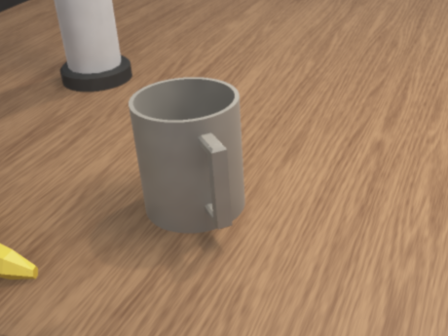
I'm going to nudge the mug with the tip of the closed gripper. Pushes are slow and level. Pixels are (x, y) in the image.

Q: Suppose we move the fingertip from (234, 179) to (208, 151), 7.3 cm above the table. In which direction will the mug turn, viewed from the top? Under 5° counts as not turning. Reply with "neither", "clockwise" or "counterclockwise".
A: neither
